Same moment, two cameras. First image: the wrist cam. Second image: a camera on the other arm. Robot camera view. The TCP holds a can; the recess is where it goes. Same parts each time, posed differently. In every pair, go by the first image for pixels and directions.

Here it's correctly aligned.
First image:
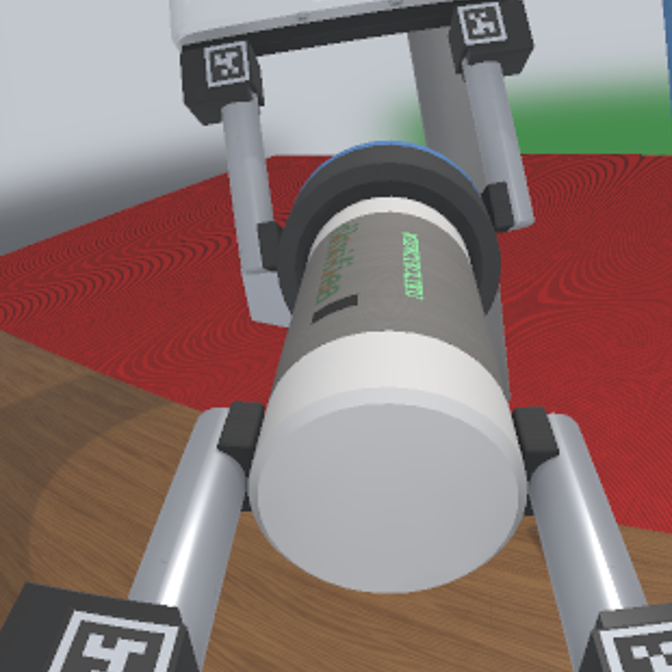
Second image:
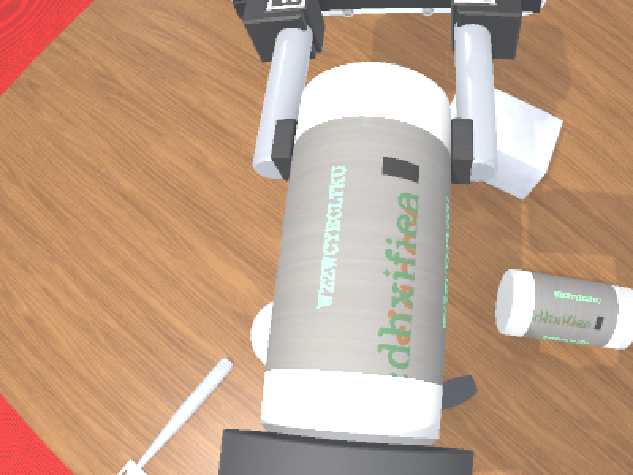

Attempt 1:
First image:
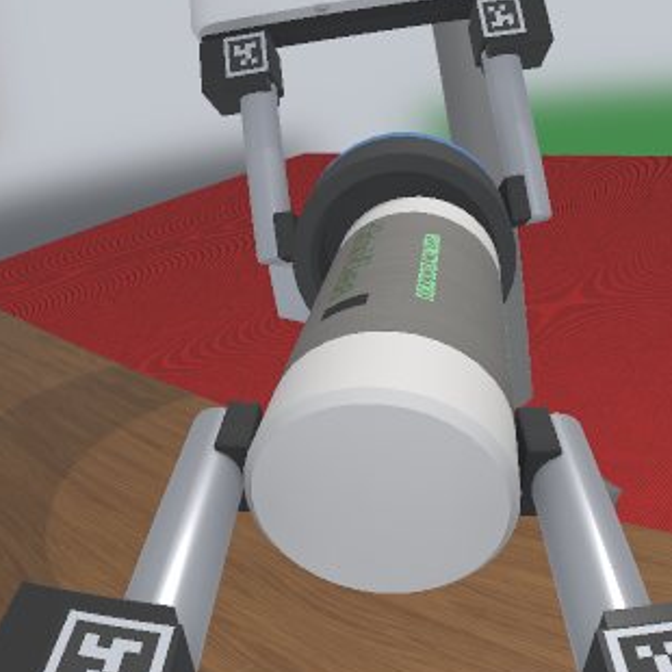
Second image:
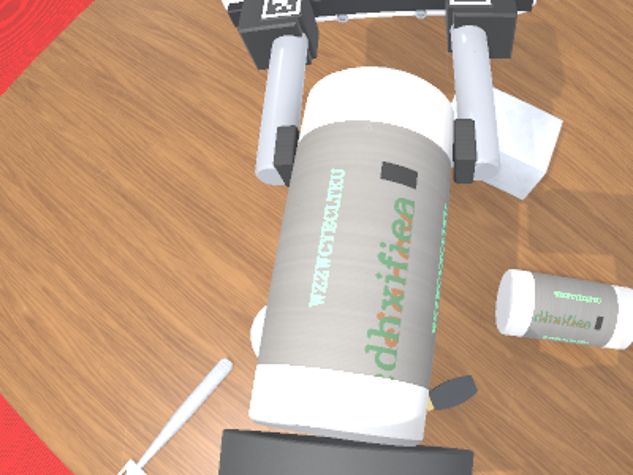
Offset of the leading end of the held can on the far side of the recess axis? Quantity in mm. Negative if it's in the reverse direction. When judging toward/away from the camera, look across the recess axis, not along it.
3
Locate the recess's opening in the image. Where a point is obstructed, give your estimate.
(403, 262)

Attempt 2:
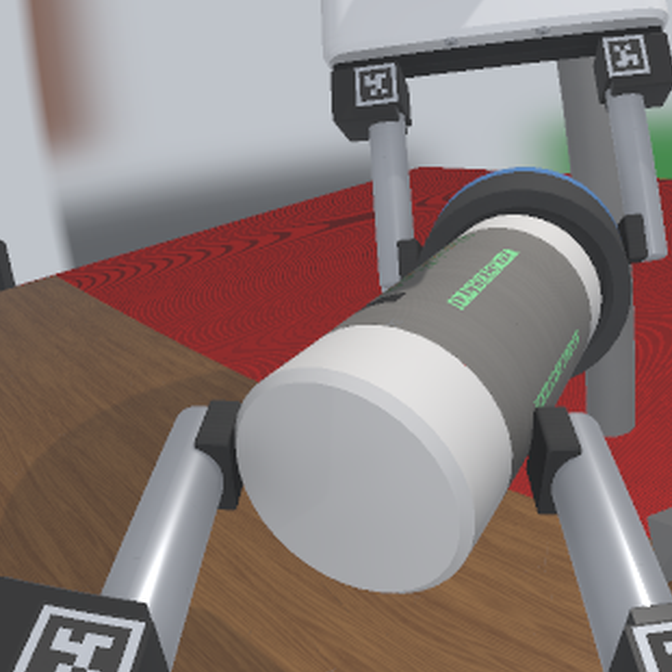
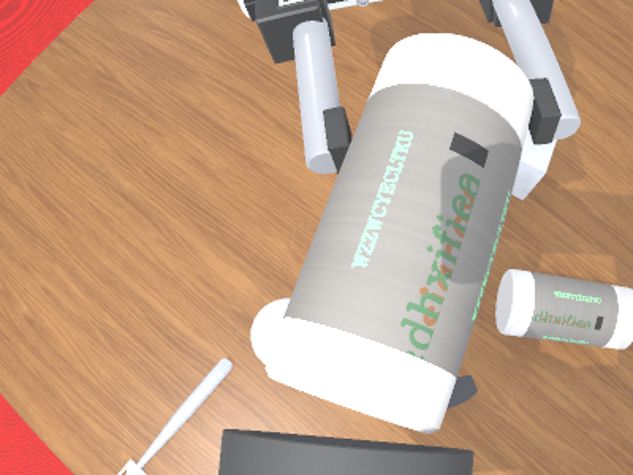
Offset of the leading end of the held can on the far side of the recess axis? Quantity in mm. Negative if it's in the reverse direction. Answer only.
-5
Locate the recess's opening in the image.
(522, 294)

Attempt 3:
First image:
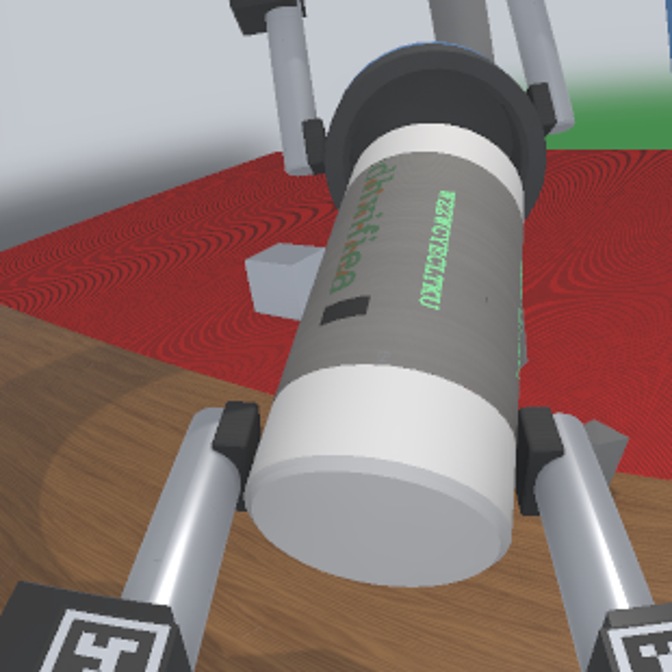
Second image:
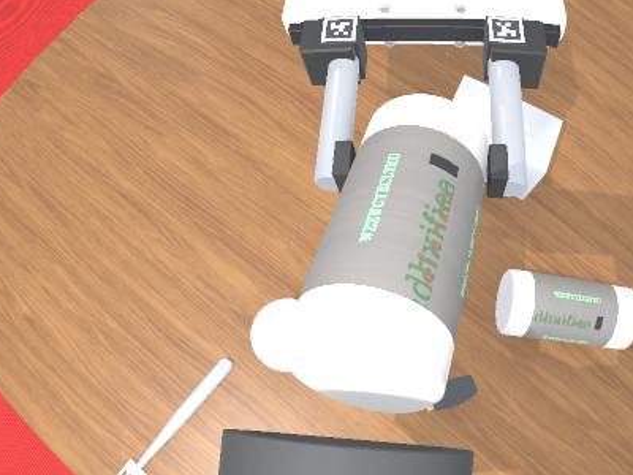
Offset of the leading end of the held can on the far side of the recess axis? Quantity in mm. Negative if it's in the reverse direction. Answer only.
5
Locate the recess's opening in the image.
(436, 162)
